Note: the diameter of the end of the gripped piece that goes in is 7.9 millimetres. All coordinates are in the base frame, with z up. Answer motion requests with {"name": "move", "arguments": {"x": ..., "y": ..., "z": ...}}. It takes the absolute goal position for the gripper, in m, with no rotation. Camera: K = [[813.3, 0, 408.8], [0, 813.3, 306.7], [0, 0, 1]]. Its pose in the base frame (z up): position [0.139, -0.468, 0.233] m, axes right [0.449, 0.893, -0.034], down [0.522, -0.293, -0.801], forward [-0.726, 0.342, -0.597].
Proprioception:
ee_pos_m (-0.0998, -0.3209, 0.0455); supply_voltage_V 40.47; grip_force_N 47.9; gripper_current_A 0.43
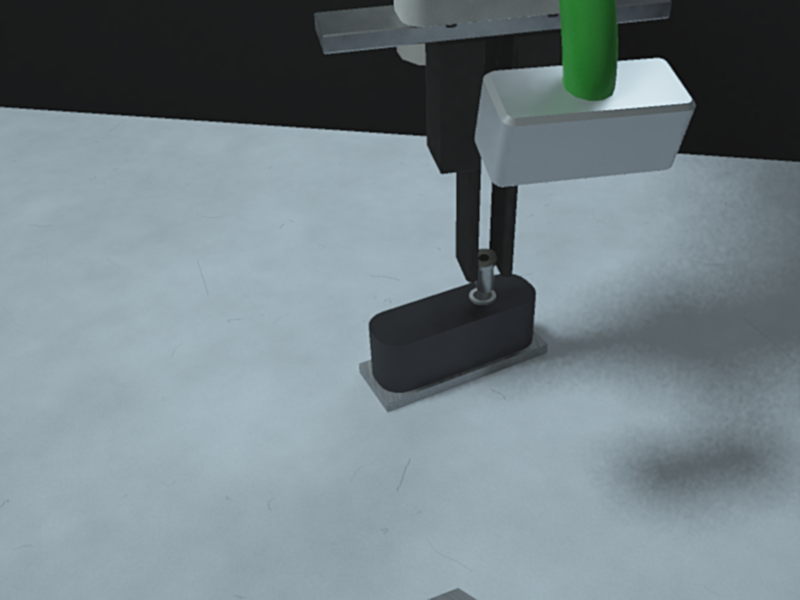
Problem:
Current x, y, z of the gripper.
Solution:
(-0.0998, -0.3209, 0.0455)
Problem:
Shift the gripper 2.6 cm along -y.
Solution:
{"name": "move", "arguments": {"x": -0.0998, "y": -0.3469, "z": 0.0455}}
